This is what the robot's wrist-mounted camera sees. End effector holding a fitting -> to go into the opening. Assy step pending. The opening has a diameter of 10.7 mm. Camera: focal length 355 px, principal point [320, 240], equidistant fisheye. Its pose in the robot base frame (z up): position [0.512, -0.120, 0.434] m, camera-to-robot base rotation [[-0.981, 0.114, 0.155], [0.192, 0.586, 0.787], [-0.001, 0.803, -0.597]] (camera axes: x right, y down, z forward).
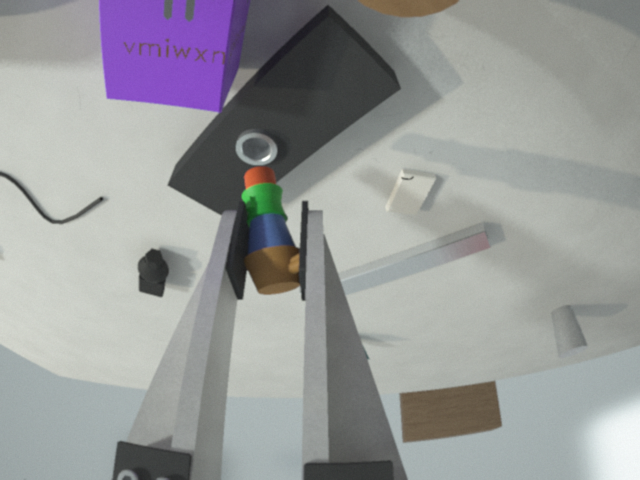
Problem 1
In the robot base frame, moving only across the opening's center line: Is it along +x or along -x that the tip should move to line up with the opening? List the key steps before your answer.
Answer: Move right ≈ -2.7 mm, along [-0.90, 0.44, 0.00]
Move farther from the camera ≈ -1.5 mm, along [0.44, 0.90, 0.00]
x: -2.7 × -0.9 + -1.5 × 0.44 = 1.8 mm
So: +x

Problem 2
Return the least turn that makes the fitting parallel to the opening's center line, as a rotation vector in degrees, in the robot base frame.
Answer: [18, 9, 0]

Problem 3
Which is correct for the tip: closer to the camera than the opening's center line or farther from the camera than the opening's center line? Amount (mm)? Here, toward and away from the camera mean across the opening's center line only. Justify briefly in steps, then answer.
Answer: Tip at [259, 174], opening at [256, 149]
Gap along the axis ≈ 11.0 mm
Pushed straight in, it lands at [263, 154]
Its miss has a component of 3.2 px farther from the camera
Scale that way ≈ 2.09 px/mm
Offset = 3.2 / 2.09 = 1.5 mm
So: Farther, 1.5 mm

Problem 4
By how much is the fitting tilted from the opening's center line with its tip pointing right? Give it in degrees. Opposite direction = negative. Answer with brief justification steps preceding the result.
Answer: Tip at [259, 174]
30 mm back along its center line: [272, 255]
If it were straight, that would be at [248, 245]
The difference has a component of 27.1 px right
At about 3.32 px/mm, that's 27.1 / 3.32 = 8.2 mm
Its back end leans asin(8.2 / 30) = 16° that way, so its tip points left
So: -16

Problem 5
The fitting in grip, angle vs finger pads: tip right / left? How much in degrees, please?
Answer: Left, 12 deg

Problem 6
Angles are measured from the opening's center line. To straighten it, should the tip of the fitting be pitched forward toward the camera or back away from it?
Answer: The tip should be pitched back away from the camera.

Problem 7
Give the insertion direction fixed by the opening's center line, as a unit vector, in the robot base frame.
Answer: [0.00, 0.00, -1.00]

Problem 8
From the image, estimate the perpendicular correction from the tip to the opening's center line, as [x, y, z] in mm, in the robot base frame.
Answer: [1.8, -2.6, 0.0]

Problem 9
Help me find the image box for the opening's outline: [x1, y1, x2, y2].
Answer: [241, 138, 270, 160]

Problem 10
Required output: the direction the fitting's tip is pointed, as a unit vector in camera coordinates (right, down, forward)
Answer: [-0.21, -0.91, 0.35]

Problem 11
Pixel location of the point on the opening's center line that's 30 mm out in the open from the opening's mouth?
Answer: [244, 211]

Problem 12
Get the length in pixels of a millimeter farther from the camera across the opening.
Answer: 2.1
